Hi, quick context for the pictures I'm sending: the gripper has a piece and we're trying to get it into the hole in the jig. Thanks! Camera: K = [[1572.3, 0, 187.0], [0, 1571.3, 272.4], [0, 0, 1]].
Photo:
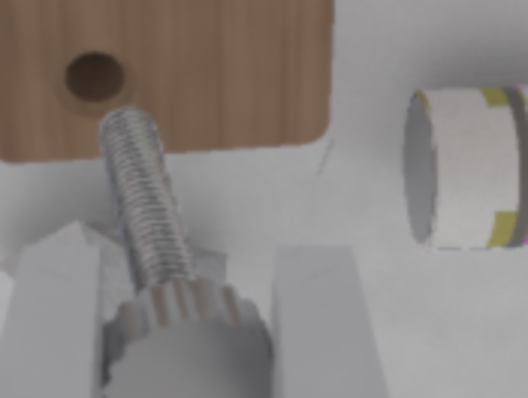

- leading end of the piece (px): [126, 130]
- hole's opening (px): [95, 84]
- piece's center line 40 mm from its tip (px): [189, 375]
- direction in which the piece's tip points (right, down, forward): [-0.16, -0.57, 0.81]
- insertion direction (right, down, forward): [-0.08, -0.65, 0.76]
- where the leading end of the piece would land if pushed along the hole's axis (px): [123, 96]
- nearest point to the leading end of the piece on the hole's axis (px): [97, 117]
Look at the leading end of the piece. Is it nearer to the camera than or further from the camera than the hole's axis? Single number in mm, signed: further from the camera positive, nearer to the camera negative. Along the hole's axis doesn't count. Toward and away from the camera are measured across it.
2
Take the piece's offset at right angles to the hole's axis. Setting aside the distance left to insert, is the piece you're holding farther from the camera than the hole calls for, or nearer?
Farther
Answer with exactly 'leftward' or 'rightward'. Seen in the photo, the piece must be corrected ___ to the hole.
leftward
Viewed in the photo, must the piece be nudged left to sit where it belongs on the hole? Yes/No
Yes
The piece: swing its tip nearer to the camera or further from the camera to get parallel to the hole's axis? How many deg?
nearer, 5°
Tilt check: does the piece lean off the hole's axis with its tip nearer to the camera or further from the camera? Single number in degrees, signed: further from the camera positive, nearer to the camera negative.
5
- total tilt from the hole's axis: 7°
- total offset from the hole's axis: 3 mm
